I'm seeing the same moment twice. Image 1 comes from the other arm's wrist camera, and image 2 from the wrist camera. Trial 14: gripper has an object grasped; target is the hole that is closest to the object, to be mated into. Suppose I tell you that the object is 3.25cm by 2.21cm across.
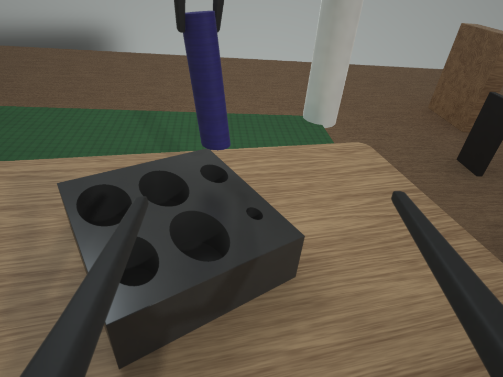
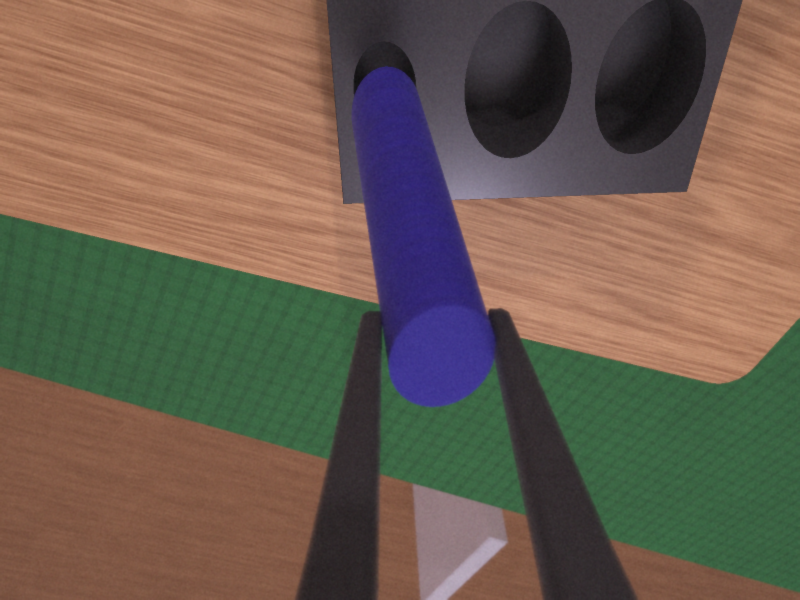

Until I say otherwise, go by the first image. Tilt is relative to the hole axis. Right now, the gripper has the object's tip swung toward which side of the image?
Right
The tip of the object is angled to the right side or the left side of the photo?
It is angled to the right side.
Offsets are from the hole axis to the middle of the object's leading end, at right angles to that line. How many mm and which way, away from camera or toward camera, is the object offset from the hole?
2 mm toward the camera.
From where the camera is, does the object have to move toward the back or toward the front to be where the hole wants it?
back
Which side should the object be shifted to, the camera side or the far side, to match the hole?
The far side, 2 mm.
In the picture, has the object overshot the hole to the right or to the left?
It has overshot to the right.
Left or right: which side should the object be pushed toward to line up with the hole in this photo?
left
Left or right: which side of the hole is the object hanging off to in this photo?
right
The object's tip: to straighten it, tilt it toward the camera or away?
Away, by 5°.
